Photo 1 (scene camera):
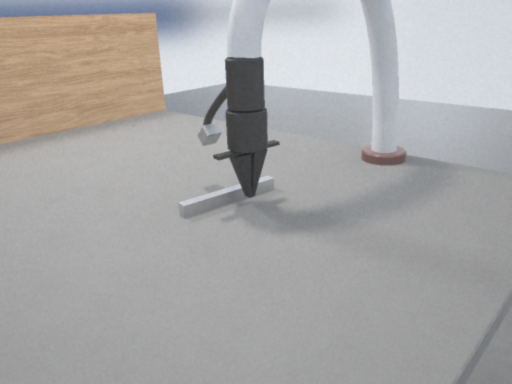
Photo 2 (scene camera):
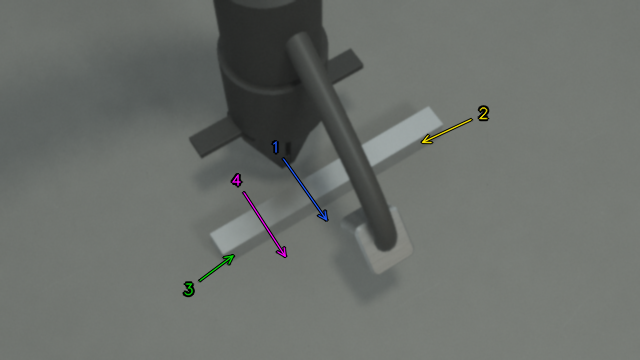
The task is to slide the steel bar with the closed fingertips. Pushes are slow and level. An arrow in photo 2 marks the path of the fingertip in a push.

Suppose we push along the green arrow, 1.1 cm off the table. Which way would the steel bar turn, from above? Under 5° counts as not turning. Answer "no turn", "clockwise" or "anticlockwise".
no turn
